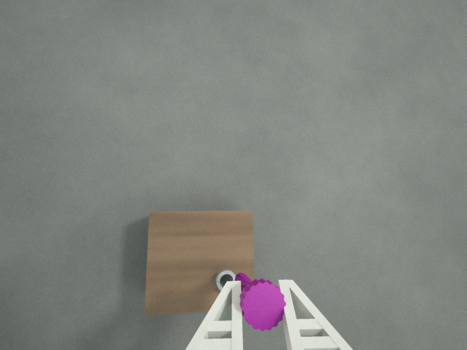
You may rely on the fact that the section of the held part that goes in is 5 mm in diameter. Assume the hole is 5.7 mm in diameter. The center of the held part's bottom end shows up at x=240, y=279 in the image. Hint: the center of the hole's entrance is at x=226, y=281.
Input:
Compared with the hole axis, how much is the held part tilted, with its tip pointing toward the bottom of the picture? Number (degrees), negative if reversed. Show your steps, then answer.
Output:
Tip at x=240, y=279
30 mm back along its center line: x=262, y=304
If it were straight, that would be at x=263, y=304
The difference has a component of 0.0 px toward the bottom of the picture
At about 4.01 px/mm, that's 0.0 / 4.01 = 0.0 mm
Its rear end leans asin(0.0 / 30) = 0° that way
So: 0
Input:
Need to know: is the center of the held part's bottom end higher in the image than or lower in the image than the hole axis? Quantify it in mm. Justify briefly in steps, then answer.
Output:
Tip at x=240, y=279, hole at x=226, y=281
Gap along the axis ≈ 9.7 mm
Pushed straight in, it lands at x=236, y=274
Its miss has a component of 6.9 px toward the top of the picture
Scale that way ≈ 2.55 px/mm
Offset = 6.9 / 2.55 = 2.7 mm
So: Higher, 2.7 mm
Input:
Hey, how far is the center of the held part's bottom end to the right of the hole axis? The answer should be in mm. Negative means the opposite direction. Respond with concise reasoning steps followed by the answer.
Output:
Tip at x=240, y=279, hole at x=226, y=281
Gap along the axis ≈ 9.7 mm
Pushed straight in, it lands at x=236, y=274
Its miss has a component of 9.6 px to the right
Scale that way ≈ 2.38 px/mm
Offset = 9.6 / 2.38 = 4.0 mm
So: 4.0
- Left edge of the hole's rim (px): x=219, y=281
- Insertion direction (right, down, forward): [-0.17, 0.18, 0.97]
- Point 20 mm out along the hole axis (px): x=235, y=294
